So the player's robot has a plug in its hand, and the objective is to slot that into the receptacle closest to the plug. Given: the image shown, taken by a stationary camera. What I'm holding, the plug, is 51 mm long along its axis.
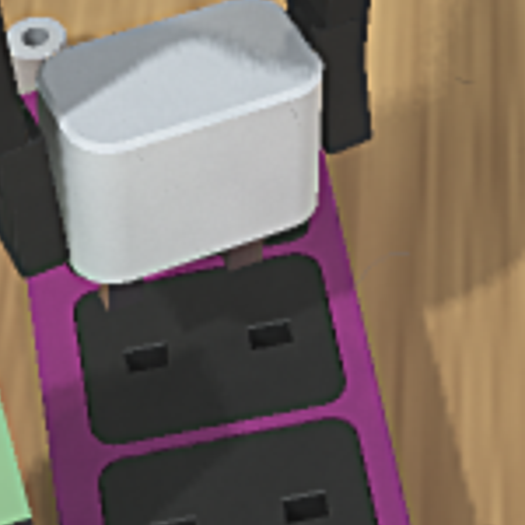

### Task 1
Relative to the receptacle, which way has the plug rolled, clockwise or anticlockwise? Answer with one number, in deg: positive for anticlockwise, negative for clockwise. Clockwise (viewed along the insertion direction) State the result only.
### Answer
16

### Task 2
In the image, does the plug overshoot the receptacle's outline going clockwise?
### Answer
No.

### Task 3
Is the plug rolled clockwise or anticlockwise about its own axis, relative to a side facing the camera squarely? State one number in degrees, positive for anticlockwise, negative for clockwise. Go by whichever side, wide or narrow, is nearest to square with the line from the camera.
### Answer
23

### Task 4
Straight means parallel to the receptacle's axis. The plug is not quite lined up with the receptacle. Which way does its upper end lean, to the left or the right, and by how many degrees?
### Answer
To the right, 6°

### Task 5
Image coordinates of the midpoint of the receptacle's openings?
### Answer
x=208, y=345

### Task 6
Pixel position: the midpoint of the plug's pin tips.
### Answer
x=182, y=279

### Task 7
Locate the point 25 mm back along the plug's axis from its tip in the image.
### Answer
x=181, y=179

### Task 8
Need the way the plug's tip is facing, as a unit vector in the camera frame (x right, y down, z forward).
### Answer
[-0.13, 0.70, 0.70]

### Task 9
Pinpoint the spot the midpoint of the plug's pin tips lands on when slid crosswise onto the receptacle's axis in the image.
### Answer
x=196, y=277

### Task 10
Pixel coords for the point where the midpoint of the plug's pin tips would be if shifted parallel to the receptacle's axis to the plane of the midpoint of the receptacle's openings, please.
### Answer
x=194, y=347

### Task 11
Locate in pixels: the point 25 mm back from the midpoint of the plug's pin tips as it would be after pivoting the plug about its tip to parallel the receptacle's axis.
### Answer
x=165, y=183

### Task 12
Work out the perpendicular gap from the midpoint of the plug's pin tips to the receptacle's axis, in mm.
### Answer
2.5
